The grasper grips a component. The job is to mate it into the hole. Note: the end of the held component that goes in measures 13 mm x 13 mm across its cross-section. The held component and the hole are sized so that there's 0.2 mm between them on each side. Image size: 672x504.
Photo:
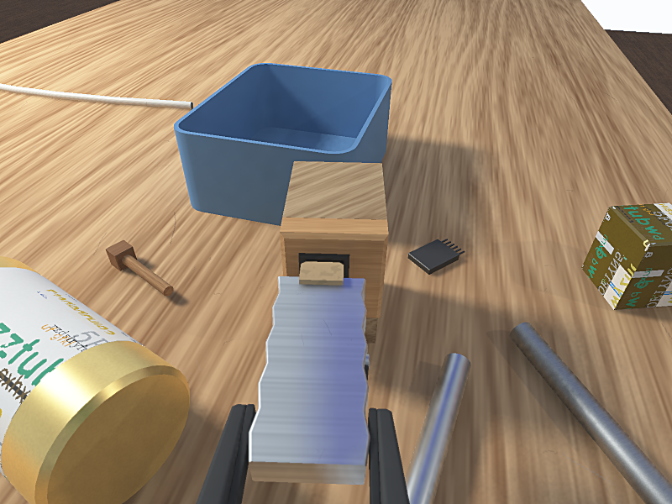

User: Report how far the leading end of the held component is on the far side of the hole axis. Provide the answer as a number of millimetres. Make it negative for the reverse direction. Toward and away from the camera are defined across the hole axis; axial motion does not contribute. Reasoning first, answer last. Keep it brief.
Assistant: Leading end at [322, 274], hole at [324, 275]
Gap along the axis ≈ 11.2 mm
Pushed straight in, it lands at [324, 252]
Its miss has a component of 23.9 px towards the camera
Scale that way ≈ 2.2 px/mm
Offset = 23.9 / 2.2 = 10.9 mm
Final answer: -10.9
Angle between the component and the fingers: 0°
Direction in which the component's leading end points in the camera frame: [0.03, -0.63, 0.77]
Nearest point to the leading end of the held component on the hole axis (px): [322, 298]
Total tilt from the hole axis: 0°
